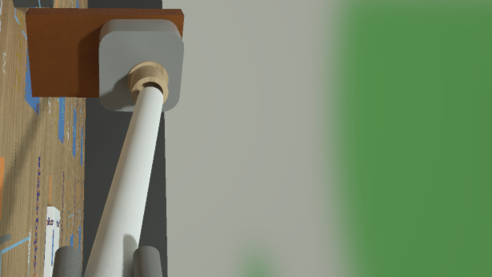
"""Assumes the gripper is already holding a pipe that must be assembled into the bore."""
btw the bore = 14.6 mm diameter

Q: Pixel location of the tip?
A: (150, 98)
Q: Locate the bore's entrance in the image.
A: (150, 93)
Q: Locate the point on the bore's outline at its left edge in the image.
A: (137, 95)
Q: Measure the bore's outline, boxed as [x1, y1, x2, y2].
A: [137, 81, 163, 104]
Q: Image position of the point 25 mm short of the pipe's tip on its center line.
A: (145, 119)
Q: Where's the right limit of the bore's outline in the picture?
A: (162, 91)
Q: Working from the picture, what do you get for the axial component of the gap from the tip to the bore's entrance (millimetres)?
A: 4
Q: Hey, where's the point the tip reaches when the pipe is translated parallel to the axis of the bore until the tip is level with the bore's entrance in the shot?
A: (150, 95)
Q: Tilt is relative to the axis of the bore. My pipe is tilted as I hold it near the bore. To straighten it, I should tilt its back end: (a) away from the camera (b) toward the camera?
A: a
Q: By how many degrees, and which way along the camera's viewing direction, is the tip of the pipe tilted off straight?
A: 4° away from the camera
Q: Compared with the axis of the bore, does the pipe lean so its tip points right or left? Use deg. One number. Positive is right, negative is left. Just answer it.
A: 10
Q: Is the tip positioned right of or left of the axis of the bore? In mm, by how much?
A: 0 mm
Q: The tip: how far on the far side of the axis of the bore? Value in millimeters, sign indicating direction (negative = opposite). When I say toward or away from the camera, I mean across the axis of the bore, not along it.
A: 1
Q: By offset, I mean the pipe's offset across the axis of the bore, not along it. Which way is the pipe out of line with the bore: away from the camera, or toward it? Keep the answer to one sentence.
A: It is out of line away from the camera.
